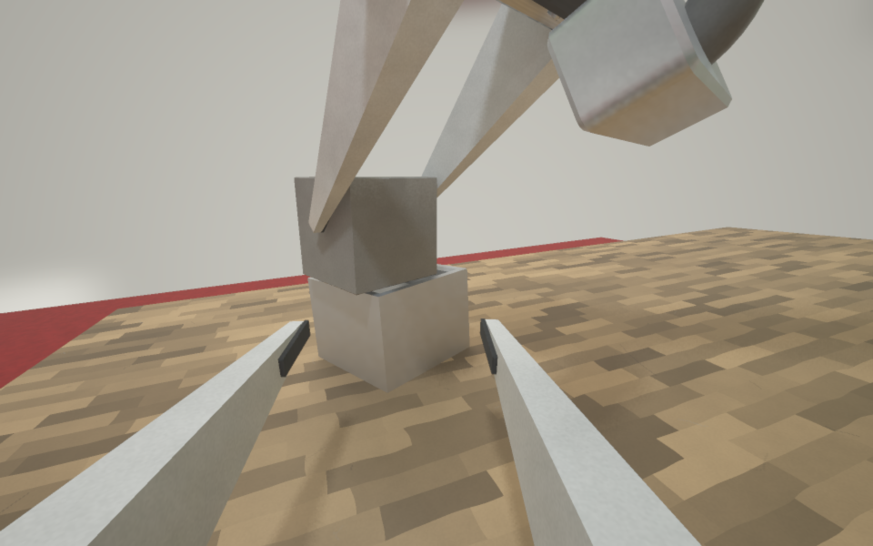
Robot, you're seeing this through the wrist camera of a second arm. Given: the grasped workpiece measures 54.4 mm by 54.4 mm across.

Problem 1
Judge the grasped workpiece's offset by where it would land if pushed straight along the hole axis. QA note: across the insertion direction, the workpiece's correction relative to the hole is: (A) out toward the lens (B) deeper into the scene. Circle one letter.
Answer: B

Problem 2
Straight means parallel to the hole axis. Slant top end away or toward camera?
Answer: away

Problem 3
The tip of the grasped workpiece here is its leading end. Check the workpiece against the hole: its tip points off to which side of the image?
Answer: Left

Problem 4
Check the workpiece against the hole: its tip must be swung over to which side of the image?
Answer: Right

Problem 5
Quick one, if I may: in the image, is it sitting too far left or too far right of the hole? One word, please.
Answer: left
